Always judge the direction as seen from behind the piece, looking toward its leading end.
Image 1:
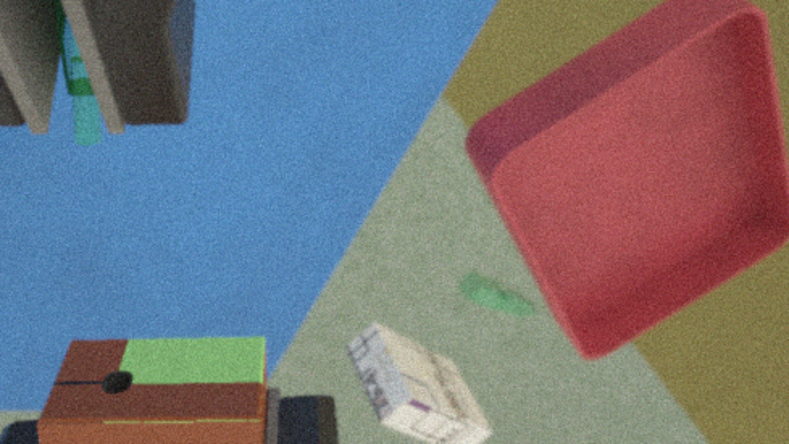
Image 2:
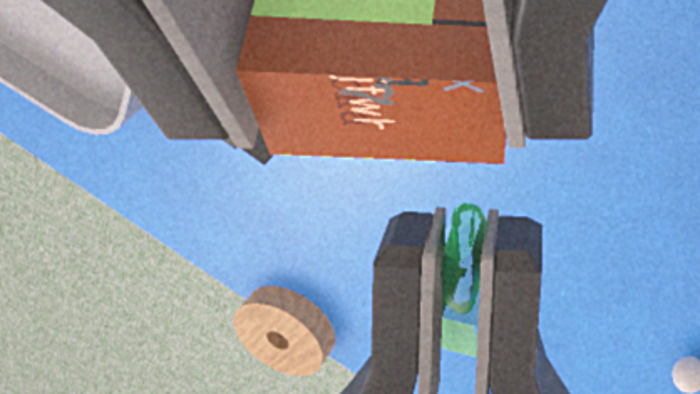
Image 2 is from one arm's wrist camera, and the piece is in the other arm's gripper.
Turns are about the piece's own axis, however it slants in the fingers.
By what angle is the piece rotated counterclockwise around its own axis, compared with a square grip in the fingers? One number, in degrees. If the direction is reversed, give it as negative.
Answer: 12
